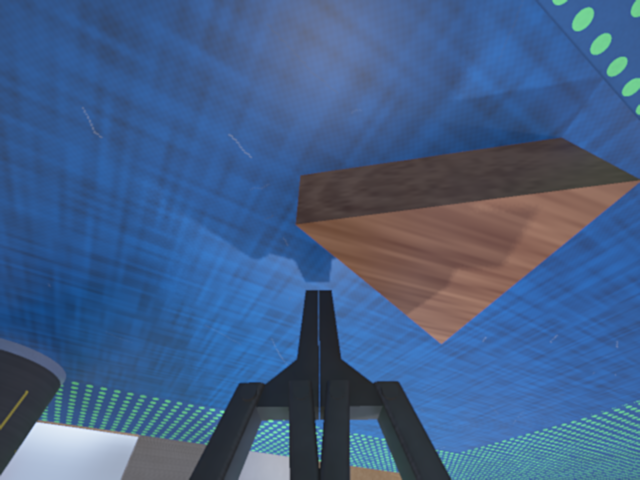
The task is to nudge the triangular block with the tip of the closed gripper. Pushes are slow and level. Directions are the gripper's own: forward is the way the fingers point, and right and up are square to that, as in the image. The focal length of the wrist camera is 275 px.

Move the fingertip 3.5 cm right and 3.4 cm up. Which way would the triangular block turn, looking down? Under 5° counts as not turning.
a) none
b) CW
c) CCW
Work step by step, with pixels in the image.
The push goes from (318, 298) to (422, 234).
In the image, it goes mostly right.
The center of mass is at (436, 237). Projected to the push's height, it's at (432, 231).
The push's line passes through the center of mass.
Pushing right, through the center of mass, slides it with almost no turn.
Answer: a

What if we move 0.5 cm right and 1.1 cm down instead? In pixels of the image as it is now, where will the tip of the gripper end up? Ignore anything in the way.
(330, 314)

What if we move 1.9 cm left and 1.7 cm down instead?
(276, 322)
